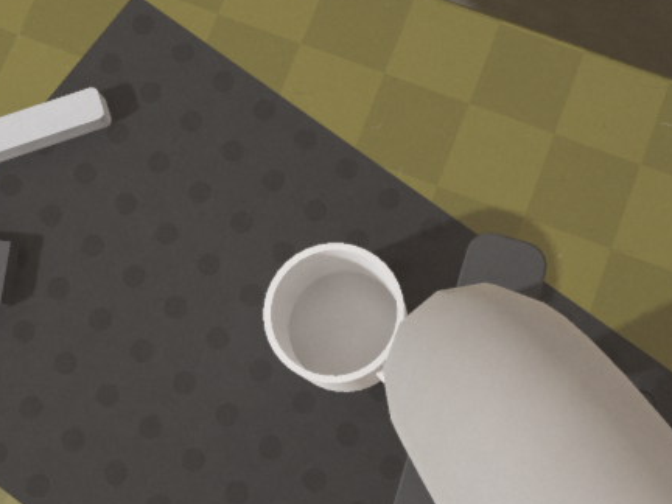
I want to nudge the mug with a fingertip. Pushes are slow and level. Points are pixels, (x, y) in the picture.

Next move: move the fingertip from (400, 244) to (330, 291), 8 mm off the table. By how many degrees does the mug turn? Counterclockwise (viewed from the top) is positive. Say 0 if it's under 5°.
37
